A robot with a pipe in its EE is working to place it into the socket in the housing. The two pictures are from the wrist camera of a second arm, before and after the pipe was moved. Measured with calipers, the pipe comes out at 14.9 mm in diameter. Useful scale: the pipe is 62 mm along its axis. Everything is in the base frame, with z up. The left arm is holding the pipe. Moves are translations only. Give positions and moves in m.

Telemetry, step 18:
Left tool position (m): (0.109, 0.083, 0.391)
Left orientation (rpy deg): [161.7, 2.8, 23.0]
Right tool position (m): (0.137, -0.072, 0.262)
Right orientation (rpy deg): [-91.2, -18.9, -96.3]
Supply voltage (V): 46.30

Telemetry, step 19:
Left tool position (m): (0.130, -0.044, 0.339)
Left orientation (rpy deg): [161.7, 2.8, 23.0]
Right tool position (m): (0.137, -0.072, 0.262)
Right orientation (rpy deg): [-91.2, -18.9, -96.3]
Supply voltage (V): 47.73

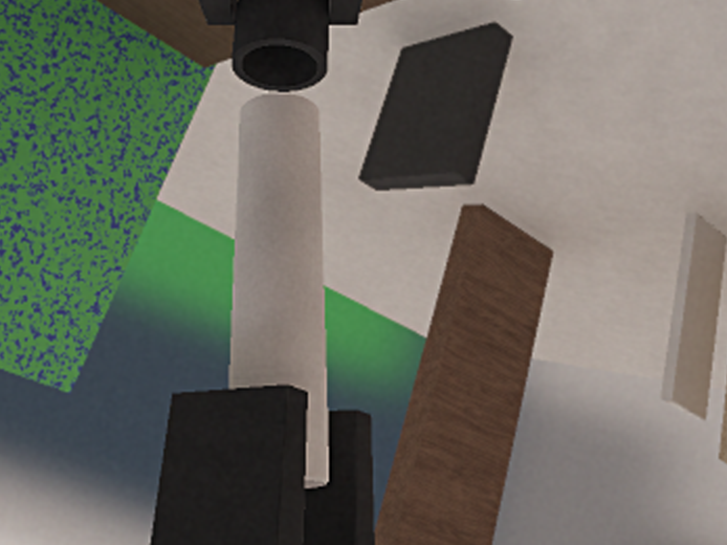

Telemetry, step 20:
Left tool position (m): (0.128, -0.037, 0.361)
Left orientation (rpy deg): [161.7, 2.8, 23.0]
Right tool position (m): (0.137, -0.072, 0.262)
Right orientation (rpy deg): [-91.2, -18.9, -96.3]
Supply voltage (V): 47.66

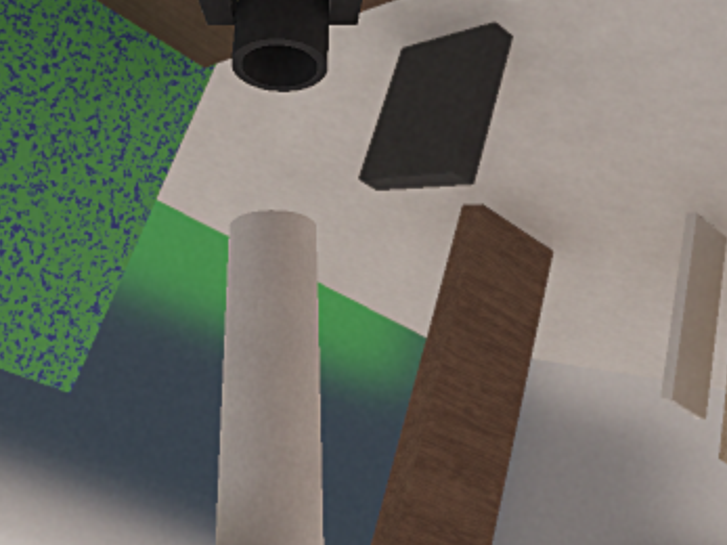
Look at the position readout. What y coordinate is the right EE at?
-0.072 m
